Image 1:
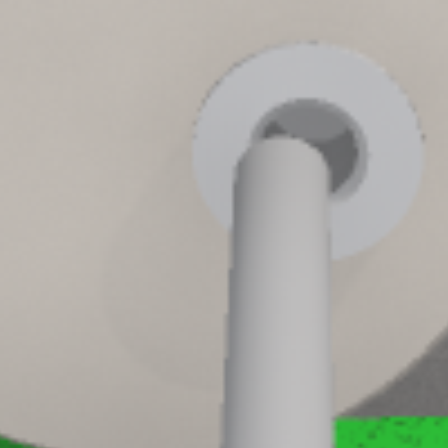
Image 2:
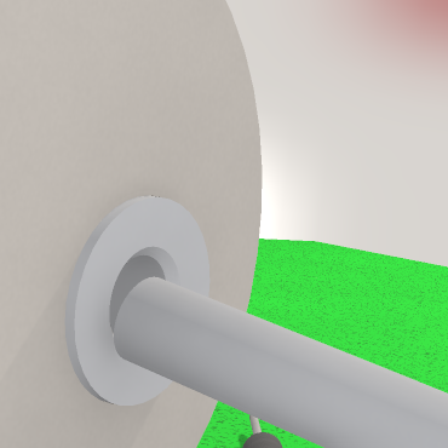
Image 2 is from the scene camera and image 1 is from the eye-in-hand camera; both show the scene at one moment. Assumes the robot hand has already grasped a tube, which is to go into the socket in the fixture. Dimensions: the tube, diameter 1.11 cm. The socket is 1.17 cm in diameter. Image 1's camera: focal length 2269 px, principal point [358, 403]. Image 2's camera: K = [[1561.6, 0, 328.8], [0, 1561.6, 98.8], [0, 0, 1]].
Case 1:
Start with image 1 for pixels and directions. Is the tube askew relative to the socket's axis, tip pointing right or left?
Left
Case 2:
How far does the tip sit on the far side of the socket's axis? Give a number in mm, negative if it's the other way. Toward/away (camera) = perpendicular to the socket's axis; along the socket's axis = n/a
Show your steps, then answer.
Image 1: tip at [281, 178], socket at [307, 156]
Image 2: tip at [142, 318], socket at [145, 301]
Let g be the gap along the axis, d the offset away from image 1's camera, and s the offset to the right in image 1
s ≈ -2.7 mm
In image 1 it looks 2.9 mm out along the axis: 0.36 g + 0.93 d + 0.01 s = 2.9
In image 2 it looks 0.1 mm out along the axis: 0.79 g - 0.01 d + 0.61 s = 0.1
Solving: g = 2.2 mm, d = 2.3 mm
Answer: 2.3
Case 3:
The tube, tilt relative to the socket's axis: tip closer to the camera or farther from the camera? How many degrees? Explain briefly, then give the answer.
If it were straight, the tube would be seen about 22° from end-on
It's seen about 30° from end-on
Its back end leans 30 - 22 = 8° farther from the camera, so its tip points closer to the camera
Answer: 8 degrees closer
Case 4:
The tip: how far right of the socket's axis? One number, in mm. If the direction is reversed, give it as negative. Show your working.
Tip at [281, 178], socket at [307, 156]
Gap along the axis ≈ 2.3 mm
Pushed straight in, it lands at [282, 171]
Its miss has a component of 23.1 px left
Scale that way ≈ 8.51 px/mm
Offset = 23.1 / 8.51 = 2.7 mm
Answer: -2.7
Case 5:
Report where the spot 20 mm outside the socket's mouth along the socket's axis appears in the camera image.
[300, 221]
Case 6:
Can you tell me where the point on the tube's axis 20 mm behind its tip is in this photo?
[280, 270]
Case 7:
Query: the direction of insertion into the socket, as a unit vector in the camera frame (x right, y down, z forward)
[0.02, -0.45, 0.89]
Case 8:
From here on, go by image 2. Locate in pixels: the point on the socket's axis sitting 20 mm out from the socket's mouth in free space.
[272, 328]
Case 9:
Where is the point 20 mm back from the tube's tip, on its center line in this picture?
[269, 372]
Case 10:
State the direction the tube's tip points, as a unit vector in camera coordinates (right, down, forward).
[-0.82, -0.25, 0.51]
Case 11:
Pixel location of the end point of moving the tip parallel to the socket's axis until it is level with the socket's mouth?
[129, 315]
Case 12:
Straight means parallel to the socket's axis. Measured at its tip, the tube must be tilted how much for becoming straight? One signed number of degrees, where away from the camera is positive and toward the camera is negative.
+3°
